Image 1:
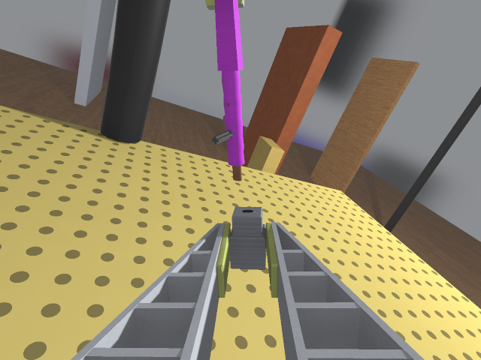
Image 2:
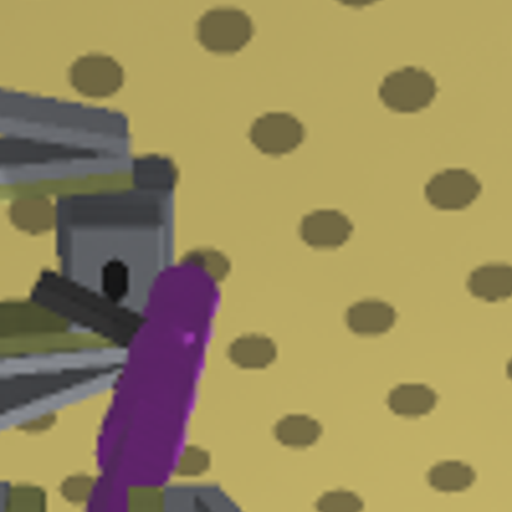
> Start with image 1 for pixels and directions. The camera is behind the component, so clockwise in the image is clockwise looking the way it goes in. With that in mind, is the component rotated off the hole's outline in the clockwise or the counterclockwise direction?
It's rotated off in the clockwise direction.
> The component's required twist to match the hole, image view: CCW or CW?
CCW
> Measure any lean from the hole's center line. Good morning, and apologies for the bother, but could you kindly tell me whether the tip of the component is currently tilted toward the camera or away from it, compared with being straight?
Away
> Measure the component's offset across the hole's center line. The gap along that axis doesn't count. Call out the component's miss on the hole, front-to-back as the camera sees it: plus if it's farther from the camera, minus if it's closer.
+8 mm
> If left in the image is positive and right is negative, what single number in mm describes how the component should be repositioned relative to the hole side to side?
-4 mm
